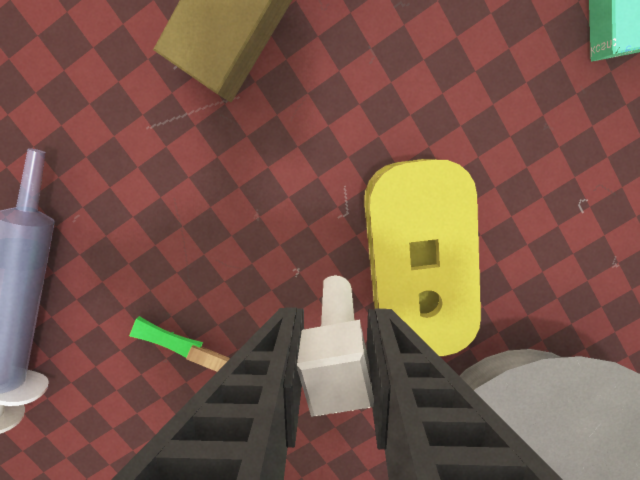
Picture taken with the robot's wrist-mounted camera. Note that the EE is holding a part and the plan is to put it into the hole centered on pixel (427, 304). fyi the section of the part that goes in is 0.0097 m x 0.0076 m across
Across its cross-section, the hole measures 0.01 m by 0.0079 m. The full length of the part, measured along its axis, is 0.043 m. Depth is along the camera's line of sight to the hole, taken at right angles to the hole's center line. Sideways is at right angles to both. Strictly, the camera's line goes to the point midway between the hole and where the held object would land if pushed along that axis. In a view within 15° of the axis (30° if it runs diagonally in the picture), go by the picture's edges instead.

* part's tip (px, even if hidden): (335, 289)
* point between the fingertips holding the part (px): (335, 334)
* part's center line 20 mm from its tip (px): (335, 324)
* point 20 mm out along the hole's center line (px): (447, 330)
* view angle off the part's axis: 26.9°
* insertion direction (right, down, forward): [-0.01, -0.22, 0.98]
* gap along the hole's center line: 11.4 mm
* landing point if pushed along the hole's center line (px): (333, 277)
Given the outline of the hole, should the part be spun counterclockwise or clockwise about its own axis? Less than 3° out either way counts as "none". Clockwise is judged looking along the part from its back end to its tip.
clockwise
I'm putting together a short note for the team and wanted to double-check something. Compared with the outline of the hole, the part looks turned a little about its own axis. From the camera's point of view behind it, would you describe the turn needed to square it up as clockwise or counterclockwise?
Clockwise
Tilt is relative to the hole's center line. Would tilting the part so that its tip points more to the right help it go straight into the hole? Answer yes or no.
no
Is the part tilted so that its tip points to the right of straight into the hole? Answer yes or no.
yes
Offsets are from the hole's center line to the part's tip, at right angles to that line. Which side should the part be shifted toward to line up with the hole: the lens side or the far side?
the far side
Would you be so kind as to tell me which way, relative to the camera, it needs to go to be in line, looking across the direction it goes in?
Away from the camera
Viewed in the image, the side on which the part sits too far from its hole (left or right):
Left
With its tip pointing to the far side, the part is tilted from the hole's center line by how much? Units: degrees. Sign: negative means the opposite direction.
-5.3
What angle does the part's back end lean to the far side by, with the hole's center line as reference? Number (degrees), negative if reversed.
+5.3
